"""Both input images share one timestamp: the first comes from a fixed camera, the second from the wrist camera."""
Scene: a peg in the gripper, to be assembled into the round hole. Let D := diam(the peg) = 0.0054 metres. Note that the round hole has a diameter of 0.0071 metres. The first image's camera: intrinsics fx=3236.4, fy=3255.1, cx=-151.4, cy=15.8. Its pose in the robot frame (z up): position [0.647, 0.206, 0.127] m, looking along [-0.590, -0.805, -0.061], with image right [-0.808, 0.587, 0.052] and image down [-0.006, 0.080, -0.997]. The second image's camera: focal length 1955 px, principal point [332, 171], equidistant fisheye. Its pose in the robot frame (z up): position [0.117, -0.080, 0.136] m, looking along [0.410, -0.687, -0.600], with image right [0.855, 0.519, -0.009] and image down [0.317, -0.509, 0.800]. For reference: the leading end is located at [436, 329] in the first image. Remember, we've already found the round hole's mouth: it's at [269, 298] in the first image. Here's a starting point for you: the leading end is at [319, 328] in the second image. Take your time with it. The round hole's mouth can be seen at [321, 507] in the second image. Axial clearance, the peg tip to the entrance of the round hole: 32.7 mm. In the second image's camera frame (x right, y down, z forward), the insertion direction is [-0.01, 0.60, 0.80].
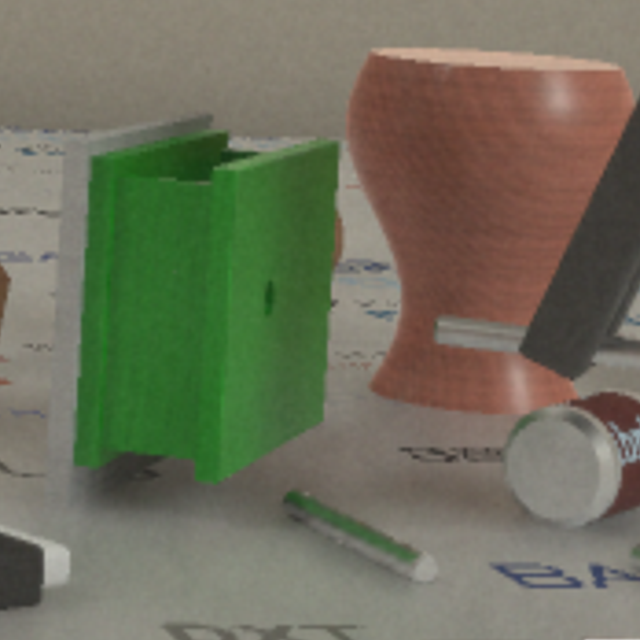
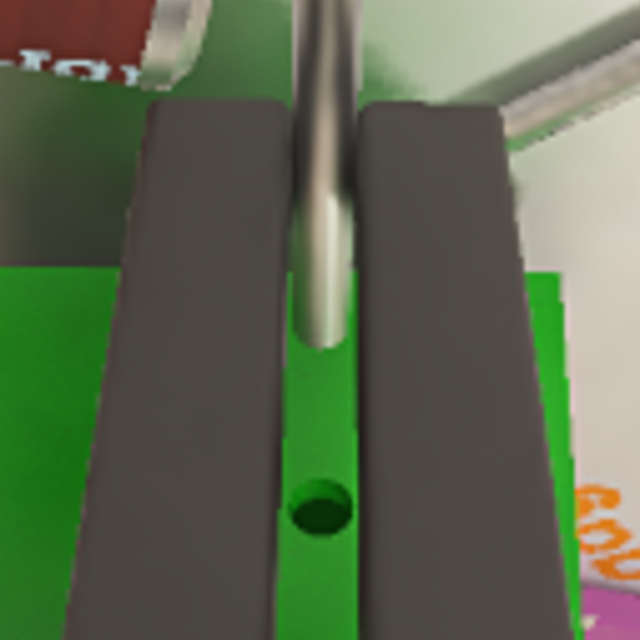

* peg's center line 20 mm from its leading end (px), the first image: [542, 342]
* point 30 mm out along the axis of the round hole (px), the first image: [423, 315]
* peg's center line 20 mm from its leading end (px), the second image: [322, 202]
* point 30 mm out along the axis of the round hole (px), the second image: [321, 364]
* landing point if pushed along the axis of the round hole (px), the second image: [319, 488]
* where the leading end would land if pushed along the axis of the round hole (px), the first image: [268, 310]
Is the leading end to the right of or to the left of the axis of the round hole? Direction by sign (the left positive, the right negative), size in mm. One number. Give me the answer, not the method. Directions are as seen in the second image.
+0.1
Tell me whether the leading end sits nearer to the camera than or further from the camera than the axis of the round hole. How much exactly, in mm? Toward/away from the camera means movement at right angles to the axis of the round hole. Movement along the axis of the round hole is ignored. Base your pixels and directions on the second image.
2.4 mm further
